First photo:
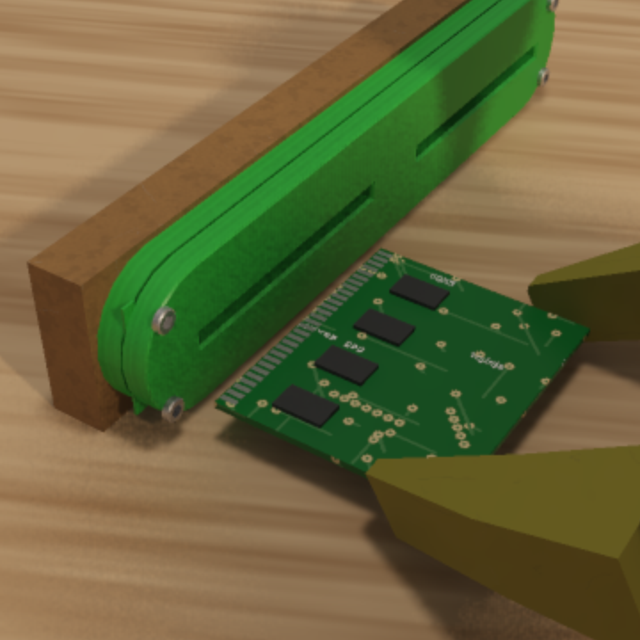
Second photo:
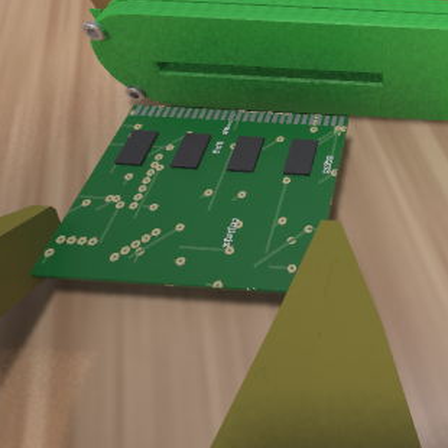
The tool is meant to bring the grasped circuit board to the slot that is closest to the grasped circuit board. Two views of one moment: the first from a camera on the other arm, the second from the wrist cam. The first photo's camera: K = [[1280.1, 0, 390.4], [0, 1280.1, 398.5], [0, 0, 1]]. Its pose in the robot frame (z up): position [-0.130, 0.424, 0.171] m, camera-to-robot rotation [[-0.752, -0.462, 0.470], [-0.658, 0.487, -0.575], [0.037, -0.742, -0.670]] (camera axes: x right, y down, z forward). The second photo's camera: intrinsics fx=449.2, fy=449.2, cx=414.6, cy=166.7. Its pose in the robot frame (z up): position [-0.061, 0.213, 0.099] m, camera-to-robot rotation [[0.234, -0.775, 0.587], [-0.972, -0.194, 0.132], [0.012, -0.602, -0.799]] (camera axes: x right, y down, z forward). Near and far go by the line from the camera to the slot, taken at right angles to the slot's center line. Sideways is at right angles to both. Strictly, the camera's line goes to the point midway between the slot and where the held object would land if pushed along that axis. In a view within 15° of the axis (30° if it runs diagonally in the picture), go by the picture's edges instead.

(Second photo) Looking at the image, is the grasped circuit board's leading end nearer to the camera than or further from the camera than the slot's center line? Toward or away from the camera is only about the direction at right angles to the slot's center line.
further
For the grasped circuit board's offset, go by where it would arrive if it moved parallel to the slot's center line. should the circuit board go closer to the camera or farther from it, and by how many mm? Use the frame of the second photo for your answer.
closer to the camera, 10 mm
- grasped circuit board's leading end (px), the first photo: x=303, y=321
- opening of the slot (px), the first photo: x=293, y=260
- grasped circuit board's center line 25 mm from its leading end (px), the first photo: x=409, y=366
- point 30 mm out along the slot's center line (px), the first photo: x=420, y=311
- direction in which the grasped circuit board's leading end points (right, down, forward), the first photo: [-0.85, -0.37, 0.36]
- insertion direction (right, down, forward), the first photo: [-0.85, -0.37, 0.36]
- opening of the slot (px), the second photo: x=268, y=73
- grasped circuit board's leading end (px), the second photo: x=241, y=112
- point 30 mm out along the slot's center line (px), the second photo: x=234, y=161
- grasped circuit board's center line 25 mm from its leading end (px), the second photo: x=210, y=186
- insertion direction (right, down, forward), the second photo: [0.06, -0.80, 0.60]
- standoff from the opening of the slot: 7 mm
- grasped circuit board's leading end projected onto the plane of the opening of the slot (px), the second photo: x=249, y=93
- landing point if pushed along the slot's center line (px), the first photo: x=273, y=309
